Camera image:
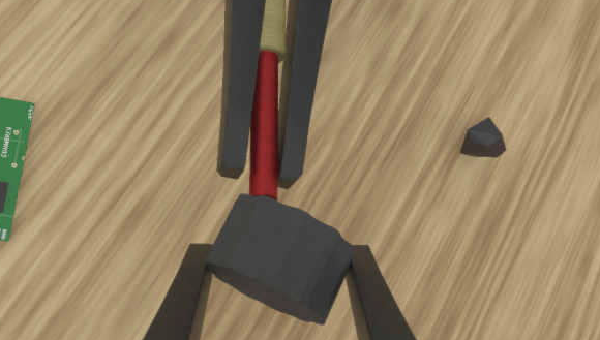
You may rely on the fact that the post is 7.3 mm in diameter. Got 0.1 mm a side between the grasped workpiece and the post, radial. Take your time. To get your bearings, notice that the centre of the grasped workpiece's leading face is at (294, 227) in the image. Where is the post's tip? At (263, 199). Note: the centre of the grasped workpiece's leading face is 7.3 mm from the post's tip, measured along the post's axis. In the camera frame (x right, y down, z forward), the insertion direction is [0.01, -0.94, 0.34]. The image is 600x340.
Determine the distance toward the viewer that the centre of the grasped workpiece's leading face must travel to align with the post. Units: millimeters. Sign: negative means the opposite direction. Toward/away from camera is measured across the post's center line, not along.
-0.1

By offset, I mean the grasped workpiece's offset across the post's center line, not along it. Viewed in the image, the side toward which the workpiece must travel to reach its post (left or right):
Left

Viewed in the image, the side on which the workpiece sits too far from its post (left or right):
Right

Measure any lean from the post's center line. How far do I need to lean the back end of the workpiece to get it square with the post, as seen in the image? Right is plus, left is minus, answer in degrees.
25°

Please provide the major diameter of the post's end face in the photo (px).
29 px

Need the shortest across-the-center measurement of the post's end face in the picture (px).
9 px

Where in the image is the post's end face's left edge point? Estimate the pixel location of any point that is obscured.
(249, 199)

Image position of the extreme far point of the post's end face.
(263, 203)

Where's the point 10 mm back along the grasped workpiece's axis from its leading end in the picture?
(277, 262)

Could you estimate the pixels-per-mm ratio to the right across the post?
3.9

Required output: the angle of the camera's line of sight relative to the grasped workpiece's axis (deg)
75°

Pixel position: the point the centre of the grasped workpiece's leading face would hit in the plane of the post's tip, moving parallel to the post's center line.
(294, 199)

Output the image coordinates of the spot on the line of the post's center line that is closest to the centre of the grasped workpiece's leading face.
(263, 227)

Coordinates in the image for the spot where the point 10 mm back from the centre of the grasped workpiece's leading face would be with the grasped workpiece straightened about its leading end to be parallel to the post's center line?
(295, 266)
